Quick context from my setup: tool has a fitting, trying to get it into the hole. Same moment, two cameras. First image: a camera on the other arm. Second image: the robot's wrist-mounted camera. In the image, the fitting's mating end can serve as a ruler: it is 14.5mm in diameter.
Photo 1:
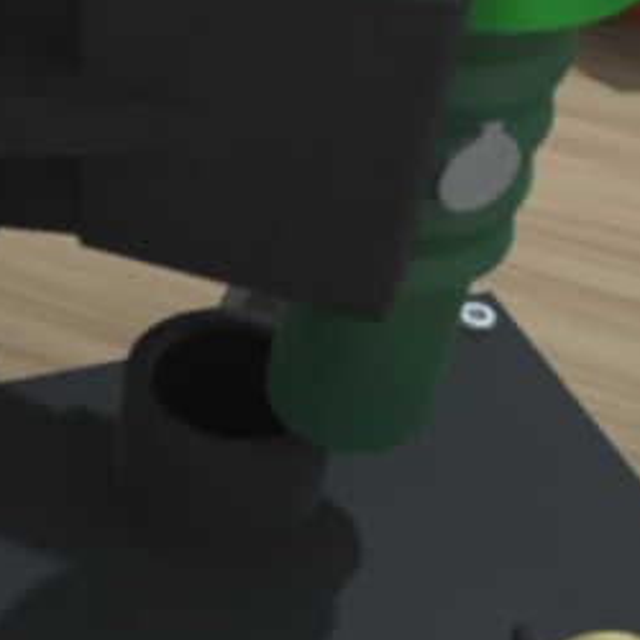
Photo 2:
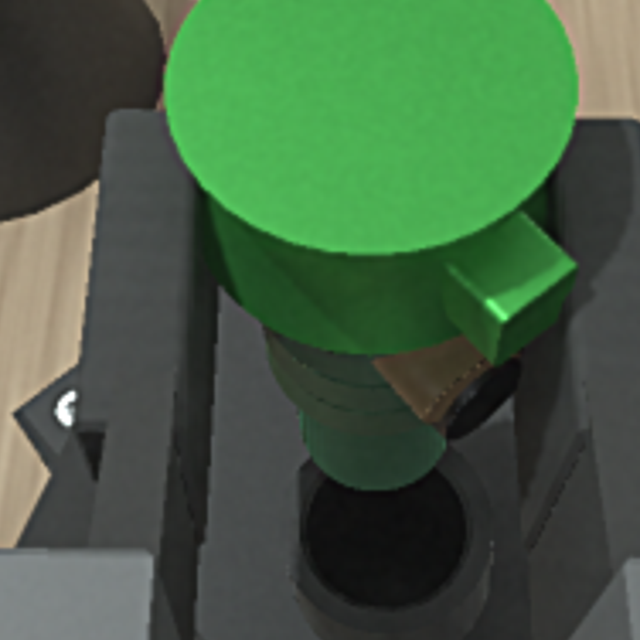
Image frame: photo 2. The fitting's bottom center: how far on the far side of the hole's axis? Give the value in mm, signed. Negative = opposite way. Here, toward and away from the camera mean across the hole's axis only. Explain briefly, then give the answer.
Photo 2: bottom at (375, 420), hole at (385, 524)
Photo 1: bottom at (347, 397), hole at (235, 378)
Let g be the gap along the axis, d the offset away from photo 2's camera, and s the offset to the right in photo 2
s ≈ 0.1 mm
In photo 2 it looks 9.7 mm out along the axis: 0.33 g + 0.94 d = 9.7
In photo 1 it looks 0.0 mm out along the axis: 0.77 g - 0.06 d - 0.63 s = 0.0
Solving: g = 0.9 mm, d = 10.0 mm
So: 10.0

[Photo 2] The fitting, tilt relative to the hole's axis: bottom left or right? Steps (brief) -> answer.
Bottom at (375, 420)
50 mm back along its center line: (370, 117)
If it were straight, that would be at (341, 111)
The difference has a component of 28.6 px right
At about 15.26 px/mm, that's 28.6 / 15.26 = 1.9 mm
Its upper end leans asin(1.9 / 50) = 2° that way, so its bottom points left
So: Left

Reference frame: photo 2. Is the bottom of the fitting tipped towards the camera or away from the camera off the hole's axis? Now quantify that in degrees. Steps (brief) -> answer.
Bottom at (375, 420)
50 mm back along its center line: (370, 117)
If it were straight, that would be at (341, 111)
The difference has a component of 9.3 px towards the camera
At about 12.23 px/mm, that's 9.3 / 12.23 = 0.8 mm
Its upper end leans asin(0.8 / 50) = 1° that way, so its bottom points away from the camera
So: Away, 1°

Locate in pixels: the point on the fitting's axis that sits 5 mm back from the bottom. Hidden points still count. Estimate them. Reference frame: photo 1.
(358, 352)

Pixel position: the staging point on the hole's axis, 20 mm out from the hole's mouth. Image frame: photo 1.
(275, 179)

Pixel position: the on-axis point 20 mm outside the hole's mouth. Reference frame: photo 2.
(376, 439)

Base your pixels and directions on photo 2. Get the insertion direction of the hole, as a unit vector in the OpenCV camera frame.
[0.08, 0.56, 0.82]

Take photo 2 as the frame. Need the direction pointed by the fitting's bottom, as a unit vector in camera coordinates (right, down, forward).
[0.04, 0.56, 0.83]

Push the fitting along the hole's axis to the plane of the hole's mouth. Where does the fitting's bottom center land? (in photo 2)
(375, 424)

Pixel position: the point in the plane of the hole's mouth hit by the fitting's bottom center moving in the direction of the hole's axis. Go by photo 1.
(345, 405)
